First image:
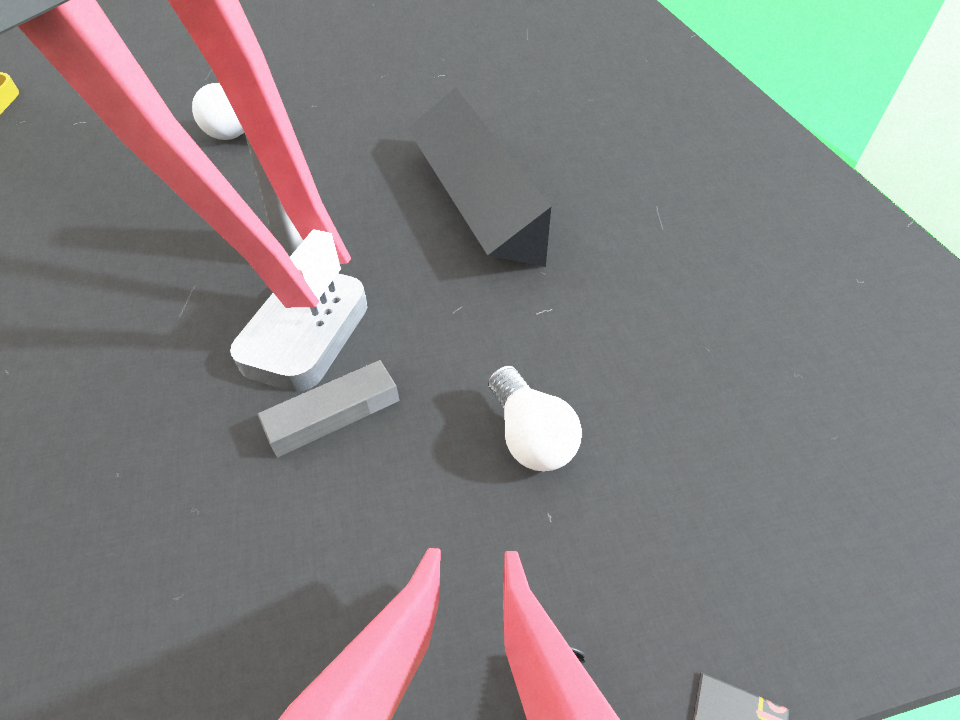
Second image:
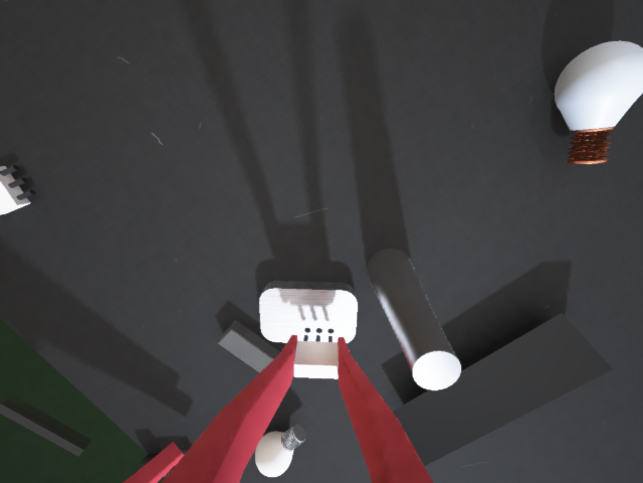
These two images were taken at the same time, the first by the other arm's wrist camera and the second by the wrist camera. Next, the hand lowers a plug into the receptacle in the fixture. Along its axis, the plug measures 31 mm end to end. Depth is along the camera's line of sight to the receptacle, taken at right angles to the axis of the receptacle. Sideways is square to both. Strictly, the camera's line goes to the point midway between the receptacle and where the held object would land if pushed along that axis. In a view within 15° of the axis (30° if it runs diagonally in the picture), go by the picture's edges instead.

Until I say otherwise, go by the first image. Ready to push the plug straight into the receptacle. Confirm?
Yes. It's lined up and straight, so push it straight in.
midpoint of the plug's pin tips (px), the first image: (324, 301)
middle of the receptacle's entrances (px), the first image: (327, 311)
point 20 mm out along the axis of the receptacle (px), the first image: (317, 279)
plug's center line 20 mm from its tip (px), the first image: (313, 268)
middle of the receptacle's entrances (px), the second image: (319, 330)
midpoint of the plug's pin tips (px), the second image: (318, 336)
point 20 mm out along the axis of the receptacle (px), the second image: (317, 350)
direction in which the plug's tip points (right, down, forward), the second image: [0.03, -0.31, 0.95]
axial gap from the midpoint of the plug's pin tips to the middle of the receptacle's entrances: 6.6 mm
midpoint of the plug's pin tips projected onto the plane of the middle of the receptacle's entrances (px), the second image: (318, 330)
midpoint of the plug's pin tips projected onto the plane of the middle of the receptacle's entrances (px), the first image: (327, 311)
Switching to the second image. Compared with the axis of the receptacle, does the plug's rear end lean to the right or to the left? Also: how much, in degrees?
0°
